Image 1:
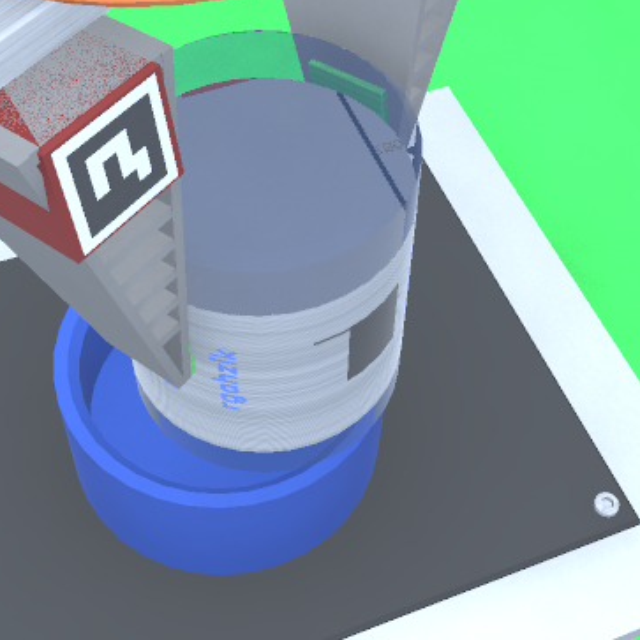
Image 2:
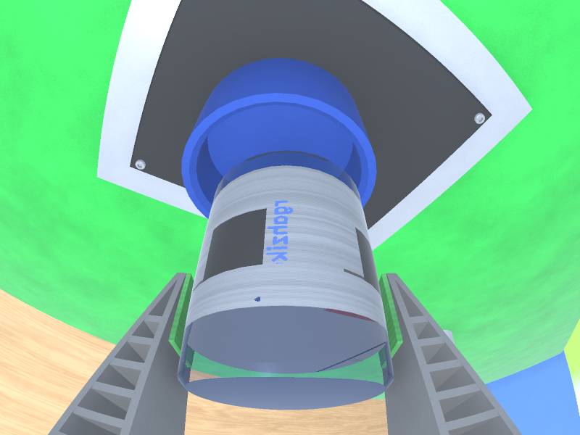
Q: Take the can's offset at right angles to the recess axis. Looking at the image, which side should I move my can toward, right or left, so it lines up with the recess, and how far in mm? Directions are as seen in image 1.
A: Left, 8.4 mm
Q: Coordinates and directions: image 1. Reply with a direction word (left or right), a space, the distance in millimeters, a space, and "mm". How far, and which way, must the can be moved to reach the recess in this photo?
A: left 8.4 mm
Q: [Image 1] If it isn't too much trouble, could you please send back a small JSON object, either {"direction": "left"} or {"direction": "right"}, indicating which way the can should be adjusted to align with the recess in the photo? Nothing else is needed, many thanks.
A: {"direction": "left"}
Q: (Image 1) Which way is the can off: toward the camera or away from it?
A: Toward the camera, 3.6 mm.
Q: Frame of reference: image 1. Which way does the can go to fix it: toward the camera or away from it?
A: Away from the camera, 3.6 mm.
